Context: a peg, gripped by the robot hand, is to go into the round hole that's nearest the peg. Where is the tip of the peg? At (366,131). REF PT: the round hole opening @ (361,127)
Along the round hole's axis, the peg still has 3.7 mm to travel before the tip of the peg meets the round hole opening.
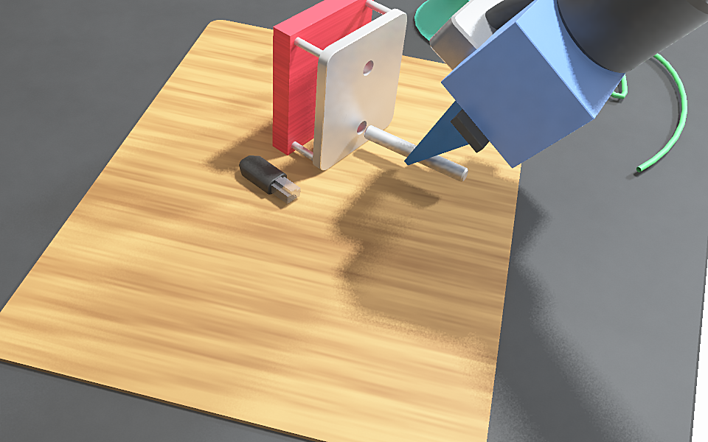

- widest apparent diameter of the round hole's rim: 15 px
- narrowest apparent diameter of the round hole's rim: 7 px
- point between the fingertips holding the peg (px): (412,155)
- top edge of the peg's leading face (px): (369,126)
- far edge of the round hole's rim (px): (364,129)
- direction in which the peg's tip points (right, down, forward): [-0.85, -0.42, 0.31]
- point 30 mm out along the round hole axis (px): (396,148)
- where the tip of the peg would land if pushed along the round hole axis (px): (362,128)
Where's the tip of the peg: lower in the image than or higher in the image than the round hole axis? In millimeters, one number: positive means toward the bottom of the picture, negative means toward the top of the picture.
0.4
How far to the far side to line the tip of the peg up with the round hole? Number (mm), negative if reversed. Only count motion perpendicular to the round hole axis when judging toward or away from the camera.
-2.0
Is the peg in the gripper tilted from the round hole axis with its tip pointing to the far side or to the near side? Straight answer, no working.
near side
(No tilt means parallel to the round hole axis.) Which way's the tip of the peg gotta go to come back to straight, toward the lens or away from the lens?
Away
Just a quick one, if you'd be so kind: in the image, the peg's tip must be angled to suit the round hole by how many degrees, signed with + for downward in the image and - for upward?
-6°
